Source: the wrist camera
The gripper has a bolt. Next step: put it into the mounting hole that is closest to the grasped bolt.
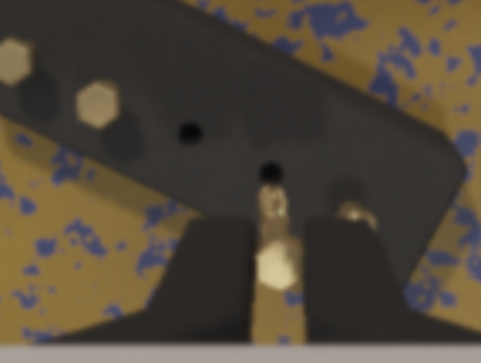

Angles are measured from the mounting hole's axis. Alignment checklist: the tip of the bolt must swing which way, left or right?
right

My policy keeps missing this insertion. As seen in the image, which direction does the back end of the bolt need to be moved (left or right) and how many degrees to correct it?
Left, 3 degrees

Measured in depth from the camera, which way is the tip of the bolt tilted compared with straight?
Toward the camera

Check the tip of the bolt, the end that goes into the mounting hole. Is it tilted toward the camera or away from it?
Toward the camera
